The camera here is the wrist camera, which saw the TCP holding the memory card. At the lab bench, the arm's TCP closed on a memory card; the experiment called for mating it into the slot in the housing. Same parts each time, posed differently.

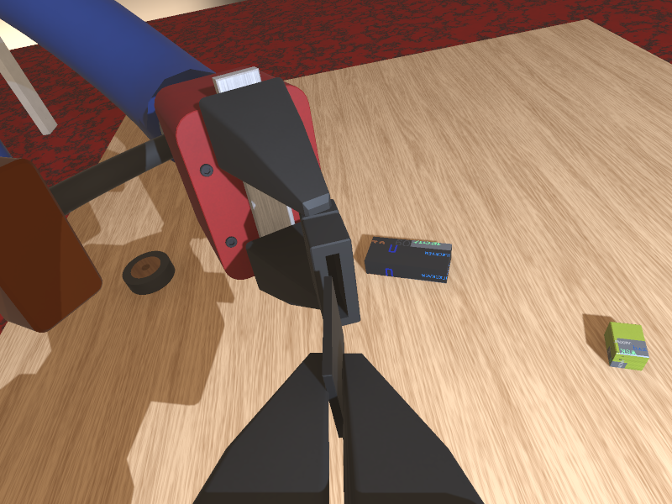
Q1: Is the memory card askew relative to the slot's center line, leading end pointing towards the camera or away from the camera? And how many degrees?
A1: Away, 3°
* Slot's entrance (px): [337, 288]
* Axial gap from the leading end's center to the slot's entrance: 7.2 mm

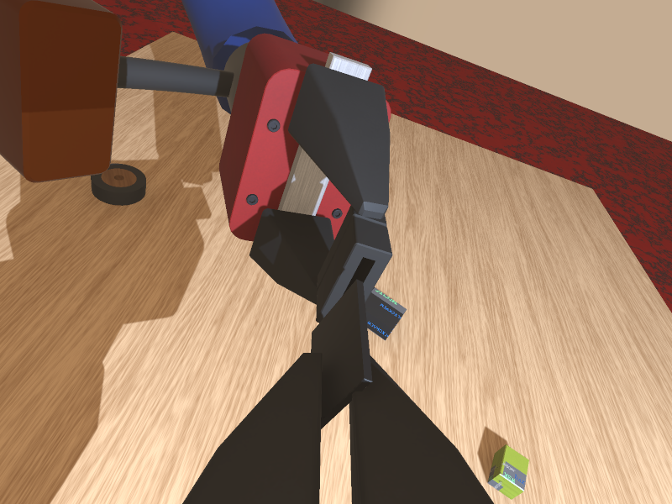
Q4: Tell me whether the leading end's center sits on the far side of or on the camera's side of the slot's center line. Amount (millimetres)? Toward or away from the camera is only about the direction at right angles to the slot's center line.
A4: Camera's side, 2.0 mm
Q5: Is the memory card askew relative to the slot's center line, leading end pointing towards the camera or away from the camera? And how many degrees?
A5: 0°
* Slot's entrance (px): [352, 290]
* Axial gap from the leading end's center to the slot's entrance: 9.1 mm
